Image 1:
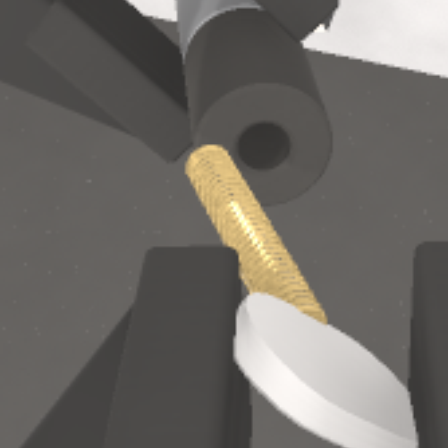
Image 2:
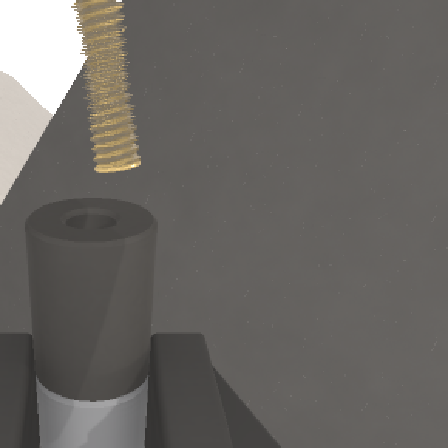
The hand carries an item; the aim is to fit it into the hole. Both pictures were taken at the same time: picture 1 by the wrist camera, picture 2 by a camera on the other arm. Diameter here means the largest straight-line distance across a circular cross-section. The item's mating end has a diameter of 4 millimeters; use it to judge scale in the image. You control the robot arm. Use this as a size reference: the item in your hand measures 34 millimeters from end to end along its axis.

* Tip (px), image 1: x=208, y=164
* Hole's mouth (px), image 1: x=264, y=149
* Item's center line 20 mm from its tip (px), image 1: x=285, y=301
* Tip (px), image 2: x=118, y=168
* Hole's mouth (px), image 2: x=91, y=218
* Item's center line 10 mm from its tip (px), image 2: x=100, y=31
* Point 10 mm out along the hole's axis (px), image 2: x=90, y=107
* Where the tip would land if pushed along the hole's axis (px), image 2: x=116, y=239
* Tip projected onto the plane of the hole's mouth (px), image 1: x=202, y=129
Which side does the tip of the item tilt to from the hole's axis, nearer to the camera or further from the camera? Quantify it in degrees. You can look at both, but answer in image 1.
Nearer, 2°
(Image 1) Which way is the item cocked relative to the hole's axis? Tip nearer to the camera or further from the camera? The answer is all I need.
Nearer
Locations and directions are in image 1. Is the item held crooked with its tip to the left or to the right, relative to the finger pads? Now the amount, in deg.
Left, 20°
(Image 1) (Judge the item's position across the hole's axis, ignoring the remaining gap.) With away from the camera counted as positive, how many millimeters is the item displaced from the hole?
-3.2 mm
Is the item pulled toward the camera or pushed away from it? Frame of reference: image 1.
pulled
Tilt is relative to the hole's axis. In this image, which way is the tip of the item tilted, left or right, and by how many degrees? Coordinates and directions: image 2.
Right, 8 degrees
